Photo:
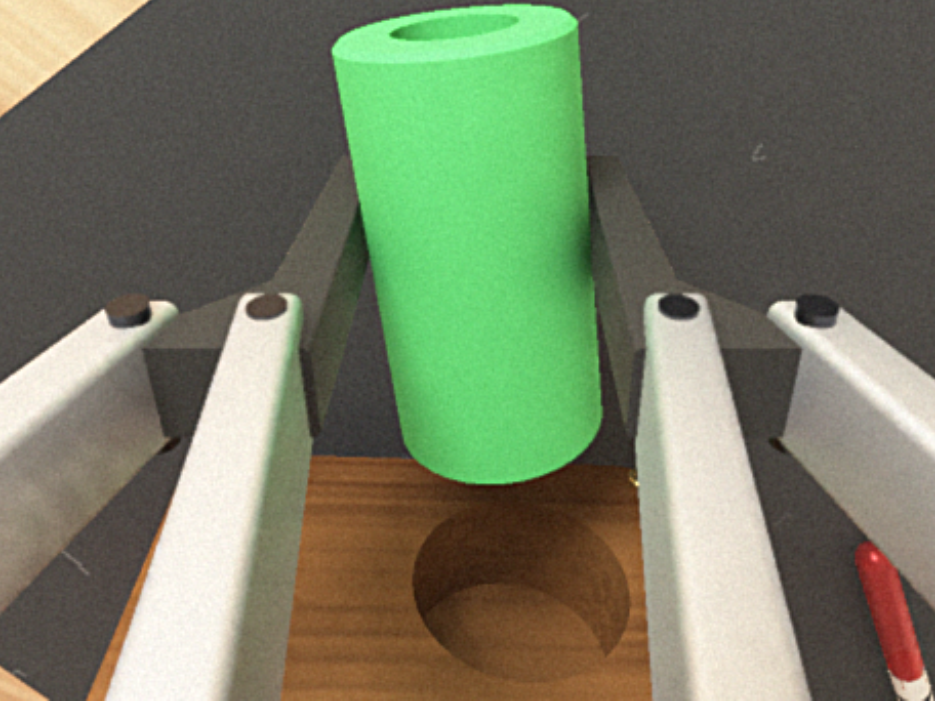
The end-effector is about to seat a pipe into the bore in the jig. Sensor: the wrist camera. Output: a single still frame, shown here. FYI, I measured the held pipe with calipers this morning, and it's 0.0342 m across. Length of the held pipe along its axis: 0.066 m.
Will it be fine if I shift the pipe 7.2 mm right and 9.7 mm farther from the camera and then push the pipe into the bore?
No. That move goes the wrong way. Tilt the pipe's tail end 11.4° right, pivoting on its tip. Shift the pipe 7.2 mm right and 9.7 mm closer to the camera. Then push it straight in.
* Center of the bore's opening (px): (521,580)
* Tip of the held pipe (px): (501,413)
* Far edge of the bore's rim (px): (529,502)
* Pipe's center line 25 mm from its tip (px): (485,284)
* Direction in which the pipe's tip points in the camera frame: [0.10, 0.92, 0.39]
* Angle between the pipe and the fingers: 94.2°
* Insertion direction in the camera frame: [-0.09, 0.92, 0.39]
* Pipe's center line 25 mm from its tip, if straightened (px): (516,284)
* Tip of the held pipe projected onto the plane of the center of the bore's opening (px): (486,531)
